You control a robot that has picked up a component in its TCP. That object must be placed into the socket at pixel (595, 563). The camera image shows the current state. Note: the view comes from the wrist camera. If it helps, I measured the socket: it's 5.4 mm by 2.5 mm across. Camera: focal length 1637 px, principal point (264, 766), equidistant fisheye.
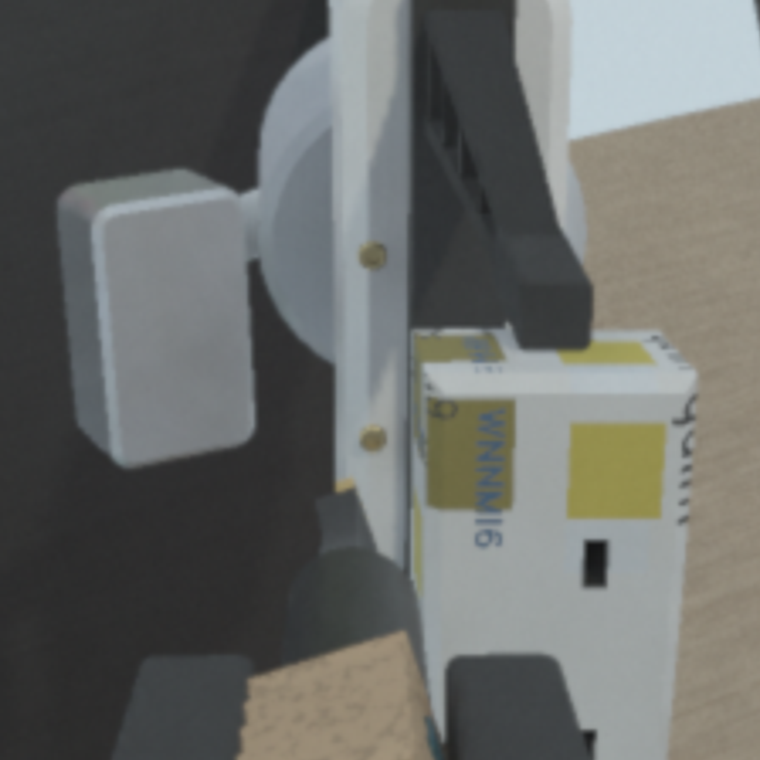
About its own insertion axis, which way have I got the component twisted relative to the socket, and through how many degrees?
Counterclockwise, through 18 degrees.
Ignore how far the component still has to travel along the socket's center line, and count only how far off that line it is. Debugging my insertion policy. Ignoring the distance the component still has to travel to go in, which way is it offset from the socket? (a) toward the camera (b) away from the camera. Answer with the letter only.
a
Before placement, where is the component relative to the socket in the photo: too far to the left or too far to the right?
It's too far to the left.
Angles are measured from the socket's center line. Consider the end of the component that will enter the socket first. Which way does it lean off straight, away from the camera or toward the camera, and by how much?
Away from the camera, 4°
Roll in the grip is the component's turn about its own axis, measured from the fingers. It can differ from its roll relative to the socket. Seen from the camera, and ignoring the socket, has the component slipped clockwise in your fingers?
No
